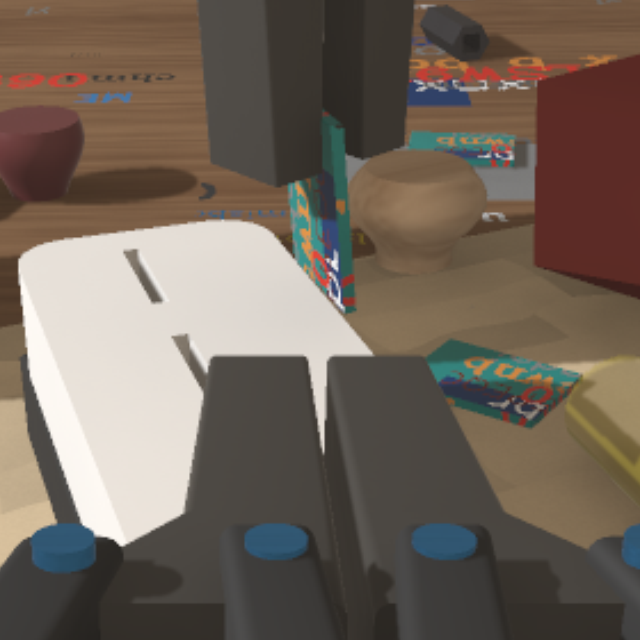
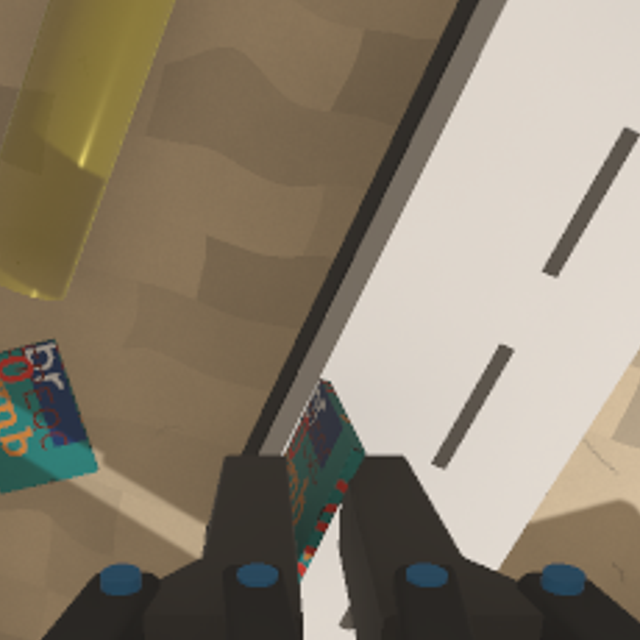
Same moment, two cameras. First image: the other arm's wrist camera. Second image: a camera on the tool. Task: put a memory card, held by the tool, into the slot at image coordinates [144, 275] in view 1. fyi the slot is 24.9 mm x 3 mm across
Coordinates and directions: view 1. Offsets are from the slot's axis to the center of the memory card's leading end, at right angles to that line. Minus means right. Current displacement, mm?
-31.3 mm

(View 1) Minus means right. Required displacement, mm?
31.3 mm
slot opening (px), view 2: (372,579)
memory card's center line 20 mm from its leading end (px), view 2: (313,486)
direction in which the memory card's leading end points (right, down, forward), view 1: [0.11, 0.85, 0.52]
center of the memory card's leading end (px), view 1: (324,285)

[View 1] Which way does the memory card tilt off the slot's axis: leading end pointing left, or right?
right

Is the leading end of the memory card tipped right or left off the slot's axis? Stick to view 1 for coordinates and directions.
right
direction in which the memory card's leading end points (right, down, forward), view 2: [-0.08, -0.44, 0.89]
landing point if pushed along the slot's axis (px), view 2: (296,433)
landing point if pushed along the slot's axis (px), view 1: (324,301)

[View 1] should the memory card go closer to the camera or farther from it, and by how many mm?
farther from the camera, 13.4 mm

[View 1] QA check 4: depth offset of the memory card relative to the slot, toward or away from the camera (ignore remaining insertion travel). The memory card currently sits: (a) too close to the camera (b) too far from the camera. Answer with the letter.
a
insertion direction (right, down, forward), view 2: [0.00, -0.42, 0.91]

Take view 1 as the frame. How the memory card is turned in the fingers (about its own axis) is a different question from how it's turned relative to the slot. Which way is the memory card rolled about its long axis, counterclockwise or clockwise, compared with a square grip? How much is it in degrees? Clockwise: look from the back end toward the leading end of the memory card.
clockwise, 22.8 deg
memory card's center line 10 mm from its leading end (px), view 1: (319,231)
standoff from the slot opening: 2.9 mm
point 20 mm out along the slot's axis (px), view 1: (138,168)
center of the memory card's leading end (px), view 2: (297,439)
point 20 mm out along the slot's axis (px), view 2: (386,634)

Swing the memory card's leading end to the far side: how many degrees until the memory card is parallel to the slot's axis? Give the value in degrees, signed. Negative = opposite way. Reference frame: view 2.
2.7
